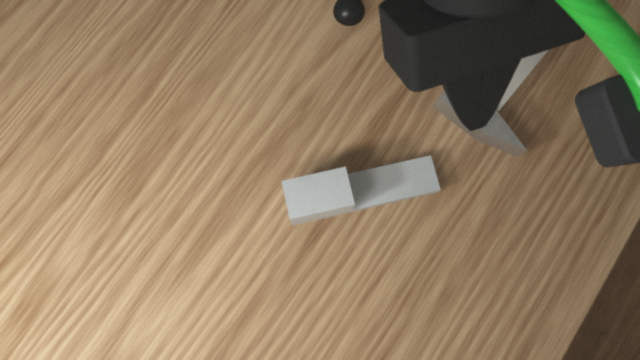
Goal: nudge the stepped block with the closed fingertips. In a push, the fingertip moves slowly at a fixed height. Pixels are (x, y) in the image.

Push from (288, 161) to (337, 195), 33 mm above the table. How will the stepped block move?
It slides, and turns counterclockwise by about 10° (seen from above).
